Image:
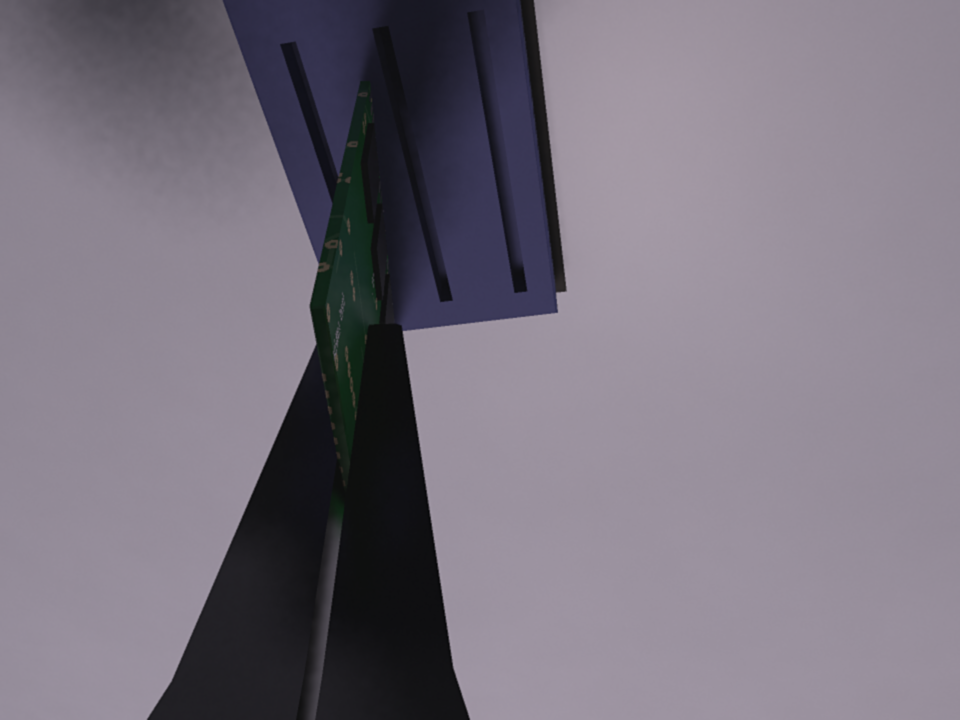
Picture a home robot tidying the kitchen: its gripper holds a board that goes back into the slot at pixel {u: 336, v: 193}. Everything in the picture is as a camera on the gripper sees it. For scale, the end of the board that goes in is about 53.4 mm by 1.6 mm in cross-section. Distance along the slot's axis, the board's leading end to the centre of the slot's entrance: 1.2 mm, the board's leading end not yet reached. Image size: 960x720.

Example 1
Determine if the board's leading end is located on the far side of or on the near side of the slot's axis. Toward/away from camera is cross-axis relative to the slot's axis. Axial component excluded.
far side

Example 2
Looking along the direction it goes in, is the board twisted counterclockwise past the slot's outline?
No.

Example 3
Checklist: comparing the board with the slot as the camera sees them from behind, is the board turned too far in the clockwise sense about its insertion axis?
Yes

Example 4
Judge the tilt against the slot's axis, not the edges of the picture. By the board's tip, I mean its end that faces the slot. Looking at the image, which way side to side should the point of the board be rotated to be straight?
Right

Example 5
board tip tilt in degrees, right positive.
-3

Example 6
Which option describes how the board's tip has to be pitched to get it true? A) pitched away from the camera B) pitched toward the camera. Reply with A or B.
B
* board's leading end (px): (380,224)
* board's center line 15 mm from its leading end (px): (375,267)
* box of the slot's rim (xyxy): [279, 41, 380, 311]
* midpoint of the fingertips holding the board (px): (366,342)
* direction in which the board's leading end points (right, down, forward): [-0.04, -0.63, 0.78]
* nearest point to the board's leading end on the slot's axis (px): (335,196)
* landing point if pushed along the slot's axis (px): (381,221)
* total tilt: 4°
